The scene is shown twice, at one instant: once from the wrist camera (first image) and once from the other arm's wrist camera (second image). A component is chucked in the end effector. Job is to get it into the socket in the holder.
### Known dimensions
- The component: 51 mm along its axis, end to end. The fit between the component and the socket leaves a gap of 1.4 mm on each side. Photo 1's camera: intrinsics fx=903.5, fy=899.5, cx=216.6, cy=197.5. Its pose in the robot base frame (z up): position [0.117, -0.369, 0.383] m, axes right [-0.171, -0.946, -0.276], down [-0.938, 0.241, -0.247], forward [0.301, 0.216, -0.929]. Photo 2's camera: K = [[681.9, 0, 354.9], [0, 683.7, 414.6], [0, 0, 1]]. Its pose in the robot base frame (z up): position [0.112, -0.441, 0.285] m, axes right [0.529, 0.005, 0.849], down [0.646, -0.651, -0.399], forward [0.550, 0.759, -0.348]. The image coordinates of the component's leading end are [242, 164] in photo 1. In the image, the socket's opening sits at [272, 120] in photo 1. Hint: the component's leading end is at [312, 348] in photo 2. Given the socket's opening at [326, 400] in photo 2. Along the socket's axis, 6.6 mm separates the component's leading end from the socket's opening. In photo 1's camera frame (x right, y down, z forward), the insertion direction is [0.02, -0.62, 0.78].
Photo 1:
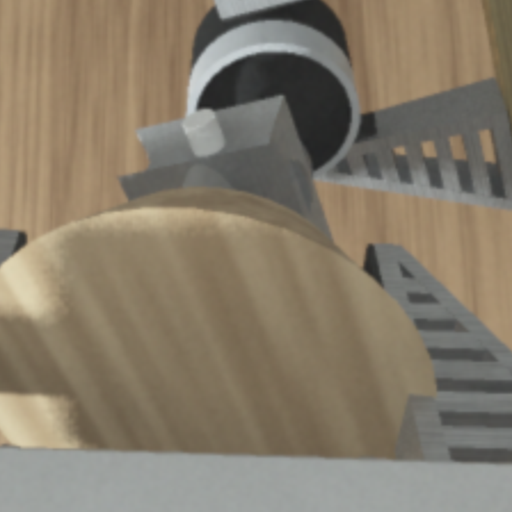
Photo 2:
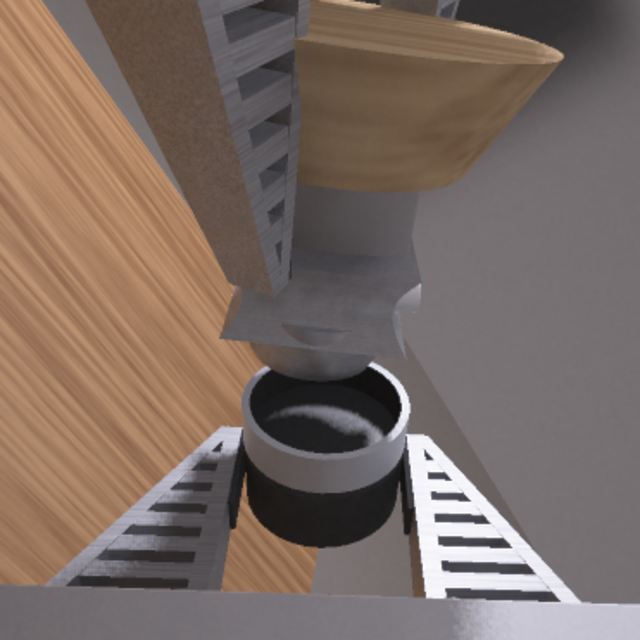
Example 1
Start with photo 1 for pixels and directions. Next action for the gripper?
Tilt the component's tail end 6° right and 2° farther from the camera, pivoting on its tip. Shift the component 5.4 mm right and 4.6 mm closer to the camera. Then slide it straight in.
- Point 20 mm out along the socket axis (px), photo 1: [276, 191]
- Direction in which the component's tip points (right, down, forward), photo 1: [0.13, -0.59, 0.80]
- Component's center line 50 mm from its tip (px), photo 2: [348, 29]
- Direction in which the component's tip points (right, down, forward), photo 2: [-0.13, 0.81, 0.57]
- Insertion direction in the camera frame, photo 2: [-0.06, 0.76, 0.65]
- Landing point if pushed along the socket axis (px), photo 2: [311, 377]
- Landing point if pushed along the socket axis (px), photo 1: [242, 142]
